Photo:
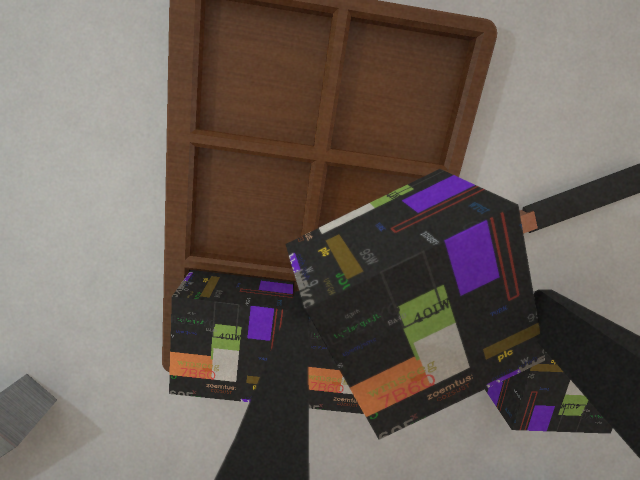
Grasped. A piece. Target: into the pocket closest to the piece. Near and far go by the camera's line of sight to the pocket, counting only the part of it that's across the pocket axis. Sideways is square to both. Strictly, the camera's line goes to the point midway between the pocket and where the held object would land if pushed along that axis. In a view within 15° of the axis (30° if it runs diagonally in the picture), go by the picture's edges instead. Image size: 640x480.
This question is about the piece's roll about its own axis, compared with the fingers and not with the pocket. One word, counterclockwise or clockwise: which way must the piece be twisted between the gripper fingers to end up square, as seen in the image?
clockwise

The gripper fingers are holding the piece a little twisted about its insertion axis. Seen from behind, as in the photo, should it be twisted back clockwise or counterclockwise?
Clockwise

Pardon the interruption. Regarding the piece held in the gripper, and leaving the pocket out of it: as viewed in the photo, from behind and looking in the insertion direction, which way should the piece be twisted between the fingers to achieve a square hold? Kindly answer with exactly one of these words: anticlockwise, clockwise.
clockwise

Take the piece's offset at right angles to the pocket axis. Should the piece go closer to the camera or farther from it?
Farther

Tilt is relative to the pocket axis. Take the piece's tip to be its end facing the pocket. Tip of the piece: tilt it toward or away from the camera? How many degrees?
Away, 10°

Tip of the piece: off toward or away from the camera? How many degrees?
Toward, 10°

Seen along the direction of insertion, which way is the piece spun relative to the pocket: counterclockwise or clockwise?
It's spun counterclockwise.

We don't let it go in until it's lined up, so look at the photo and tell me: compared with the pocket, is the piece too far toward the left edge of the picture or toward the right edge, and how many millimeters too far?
Toward the left edge, 4.1 mm

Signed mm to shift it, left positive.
-4.1 mm

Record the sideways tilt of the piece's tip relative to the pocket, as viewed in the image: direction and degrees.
Left, 5°

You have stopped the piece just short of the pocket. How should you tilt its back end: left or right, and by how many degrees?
Left, 5°

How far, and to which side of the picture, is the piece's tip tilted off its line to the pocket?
5° to the left
